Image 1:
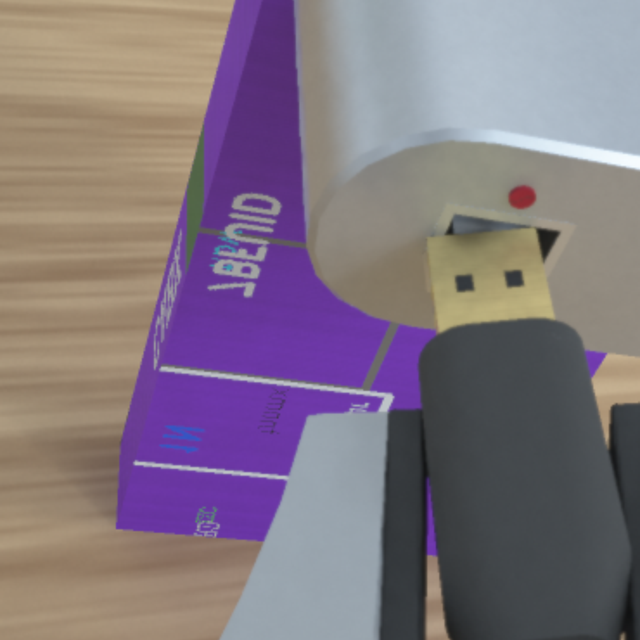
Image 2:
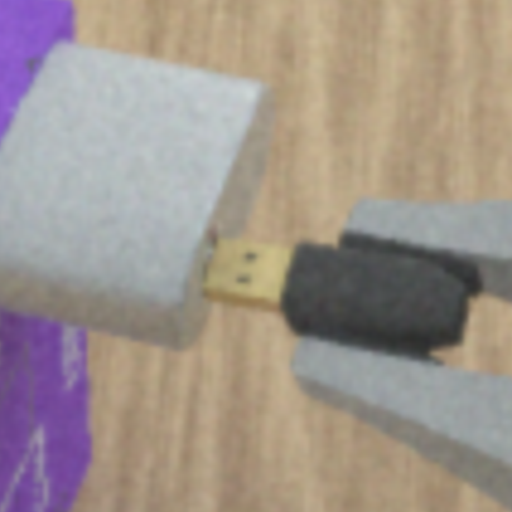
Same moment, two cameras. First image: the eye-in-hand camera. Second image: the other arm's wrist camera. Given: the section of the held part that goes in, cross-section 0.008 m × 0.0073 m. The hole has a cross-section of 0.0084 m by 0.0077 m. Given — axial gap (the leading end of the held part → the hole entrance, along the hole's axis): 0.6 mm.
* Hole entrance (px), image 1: (490, 257)
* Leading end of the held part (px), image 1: (481, 268)
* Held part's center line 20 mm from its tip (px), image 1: (515, 466)
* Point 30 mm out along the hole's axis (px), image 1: (546, 611)
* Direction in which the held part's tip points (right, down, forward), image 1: [-0.10, -0.69, 0.71]
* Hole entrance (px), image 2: (211, 266)
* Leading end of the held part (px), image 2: (214, 273)
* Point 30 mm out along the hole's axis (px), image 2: (418, 313)
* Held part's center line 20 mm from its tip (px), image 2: (349, 296)
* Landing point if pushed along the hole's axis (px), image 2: (210, 272)
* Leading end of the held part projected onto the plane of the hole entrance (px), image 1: (481, 262)
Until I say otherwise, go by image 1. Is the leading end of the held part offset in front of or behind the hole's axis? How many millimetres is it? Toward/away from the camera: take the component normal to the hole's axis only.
0 mm
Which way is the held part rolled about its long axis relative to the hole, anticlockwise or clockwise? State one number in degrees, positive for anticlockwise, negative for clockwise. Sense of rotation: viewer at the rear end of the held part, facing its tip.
20
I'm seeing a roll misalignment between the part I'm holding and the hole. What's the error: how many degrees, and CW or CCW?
20° CCW
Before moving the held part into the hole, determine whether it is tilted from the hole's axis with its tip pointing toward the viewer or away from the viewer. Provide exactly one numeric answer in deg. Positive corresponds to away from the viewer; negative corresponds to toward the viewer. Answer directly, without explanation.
7
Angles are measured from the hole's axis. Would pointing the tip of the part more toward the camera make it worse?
No
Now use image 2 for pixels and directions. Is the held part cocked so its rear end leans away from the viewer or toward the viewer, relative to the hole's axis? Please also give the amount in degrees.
7° toward
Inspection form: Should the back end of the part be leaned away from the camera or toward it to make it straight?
The back end should be leaned 7° away from the camera.
